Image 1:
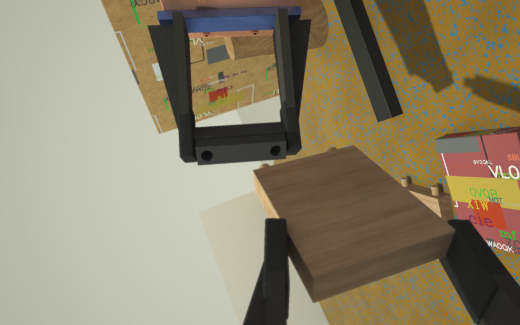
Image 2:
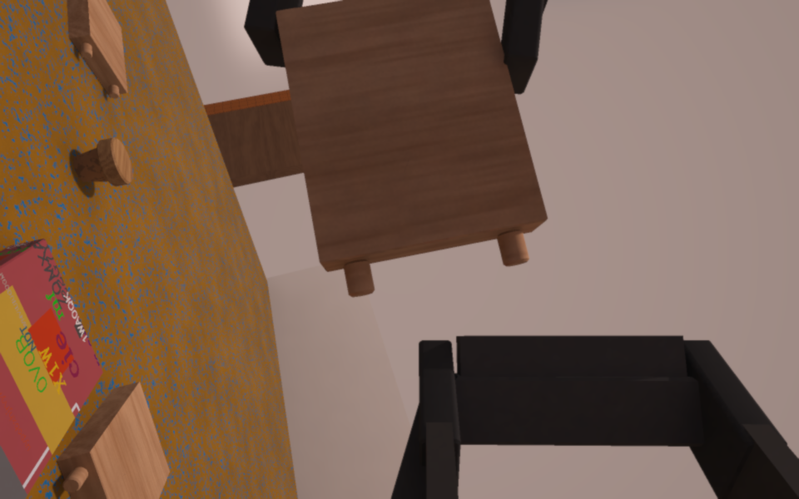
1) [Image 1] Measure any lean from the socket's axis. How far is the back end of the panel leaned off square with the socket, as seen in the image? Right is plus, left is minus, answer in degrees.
11°
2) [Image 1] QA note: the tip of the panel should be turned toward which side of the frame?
Right
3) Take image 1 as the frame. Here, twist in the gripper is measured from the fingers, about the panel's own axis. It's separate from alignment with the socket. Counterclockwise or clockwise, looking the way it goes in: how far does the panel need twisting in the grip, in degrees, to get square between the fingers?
clockwise, 4 degrees
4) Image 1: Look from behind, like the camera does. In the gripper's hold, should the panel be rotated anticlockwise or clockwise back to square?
It should be rotated clockwise by 4 degrees.
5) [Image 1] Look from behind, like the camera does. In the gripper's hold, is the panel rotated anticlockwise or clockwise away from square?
It's rotated anticlockwise by 4 degrees.
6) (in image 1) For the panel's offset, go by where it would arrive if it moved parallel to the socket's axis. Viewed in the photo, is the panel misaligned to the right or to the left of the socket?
Right
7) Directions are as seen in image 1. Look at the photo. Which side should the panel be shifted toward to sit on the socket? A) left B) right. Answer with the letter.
A
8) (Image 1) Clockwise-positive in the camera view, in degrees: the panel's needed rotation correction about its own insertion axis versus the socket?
4°
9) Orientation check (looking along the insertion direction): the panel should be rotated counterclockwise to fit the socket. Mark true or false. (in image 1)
False
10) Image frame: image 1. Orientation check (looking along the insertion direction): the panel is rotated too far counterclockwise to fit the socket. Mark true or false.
True
